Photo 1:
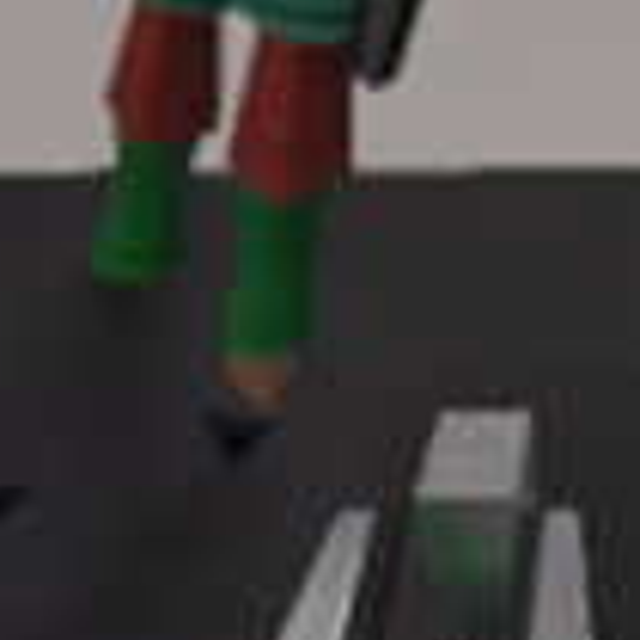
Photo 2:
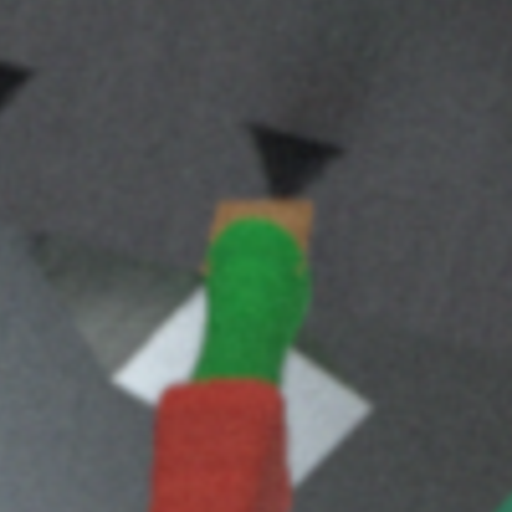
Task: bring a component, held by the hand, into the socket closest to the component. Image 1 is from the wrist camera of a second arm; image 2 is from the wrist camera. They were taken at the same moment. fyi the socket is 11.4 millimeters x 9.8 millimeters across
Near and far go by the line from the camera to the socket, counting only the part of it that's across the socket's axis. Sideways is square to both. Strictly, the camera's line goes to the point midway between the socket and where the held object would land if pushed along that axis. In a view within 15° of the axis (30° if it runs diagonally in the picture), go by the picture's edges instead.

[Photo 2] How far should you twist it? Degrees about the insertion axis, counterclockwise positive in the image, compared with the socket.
-15
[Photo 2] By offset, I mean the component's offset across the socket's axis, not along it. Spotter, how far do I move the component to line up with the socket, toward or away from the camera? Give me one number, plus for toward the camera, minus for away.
+2.4 mm
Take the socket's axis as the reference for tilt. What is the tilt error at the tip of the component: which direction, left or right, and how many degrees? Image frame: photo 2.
Left, 4°
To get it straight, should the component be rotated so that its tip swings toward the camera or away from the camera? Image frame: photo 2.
Toward the camera
